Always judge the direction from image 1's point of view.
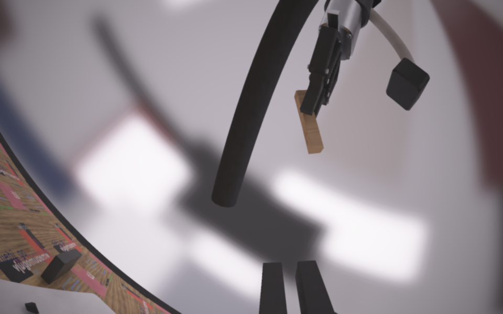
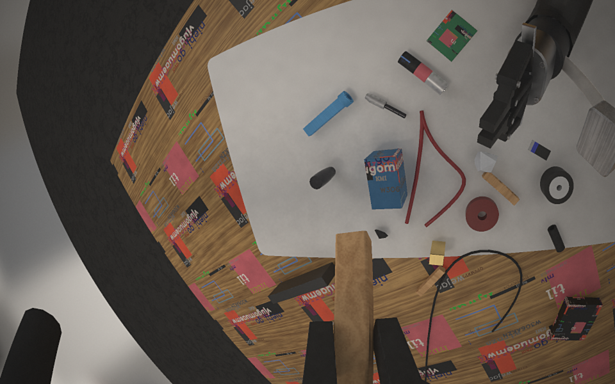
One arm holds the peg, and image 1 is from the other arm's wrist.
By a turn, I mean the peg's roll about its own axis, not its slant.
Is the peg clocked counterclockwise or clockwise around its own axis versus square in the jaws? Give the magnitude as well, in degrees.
clockwise, 20°

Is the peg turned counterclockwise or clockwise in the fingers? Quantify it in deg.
clockwise, 20°

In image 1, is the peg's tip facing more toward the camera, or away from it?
toward
